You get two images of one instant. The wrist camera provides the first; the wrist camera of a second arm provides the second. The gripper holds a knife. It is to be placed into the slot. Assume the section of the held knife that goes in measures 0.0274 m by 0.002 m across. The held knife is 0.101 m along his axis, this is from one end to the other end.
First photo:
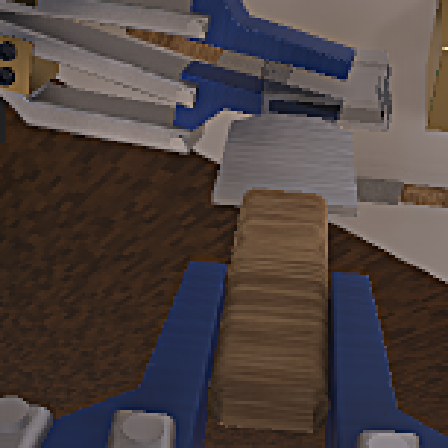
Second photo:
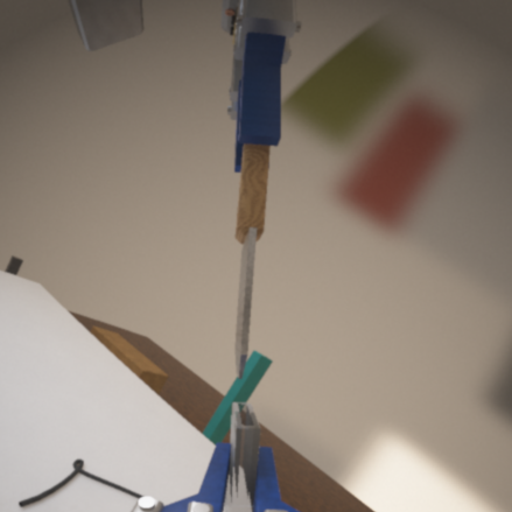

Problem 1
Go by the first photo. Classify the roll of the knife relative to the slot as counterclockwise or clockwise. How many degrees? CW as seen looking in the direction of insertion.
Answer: counterclockwise, 1.1°
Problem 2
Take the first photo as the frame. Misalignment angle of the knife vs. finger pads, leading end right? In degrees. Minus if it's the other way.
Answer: 0.1
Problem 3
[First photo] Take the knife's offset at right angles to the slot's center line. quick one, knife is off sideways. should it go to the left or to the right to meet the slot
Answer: to the right
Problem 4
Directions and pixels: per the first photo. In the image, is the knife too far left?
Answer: Yes
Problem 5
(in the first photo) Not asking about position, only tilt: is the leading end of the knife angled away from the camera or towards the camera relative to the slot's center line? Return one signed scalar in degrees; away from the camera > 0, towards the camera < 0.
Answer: 0.5
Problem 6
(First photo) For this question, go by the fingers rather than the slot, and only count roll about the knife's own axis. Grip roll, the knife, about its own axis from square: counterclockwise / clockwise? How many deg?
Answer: 0.0°
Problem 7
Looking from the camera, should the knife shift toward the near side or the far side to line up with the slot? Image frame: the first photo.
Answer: Far side
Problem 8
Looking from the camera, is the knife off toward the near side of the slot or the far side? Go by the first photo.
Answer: Near side
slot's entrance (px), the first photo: (326, 111)
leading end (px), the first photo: (292, 117)
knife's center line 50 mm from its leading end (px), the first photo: (283, 221)
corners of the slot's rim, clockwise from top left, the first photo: (269, 98), (384, 111), (382, 124), (268, 112)
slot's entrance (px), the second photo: (244, 413)
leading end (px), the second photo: (238, 375)
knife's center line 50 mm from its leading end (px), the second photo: (249, 221)
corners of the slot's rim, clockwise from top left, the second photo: (237, 403), (247, 404), (254, 425), (242, 425)
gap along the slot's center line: 14.4 mm
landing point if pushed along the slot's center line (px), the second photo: (235, 419)
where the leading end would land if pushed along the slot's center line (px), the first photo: (294, 95)
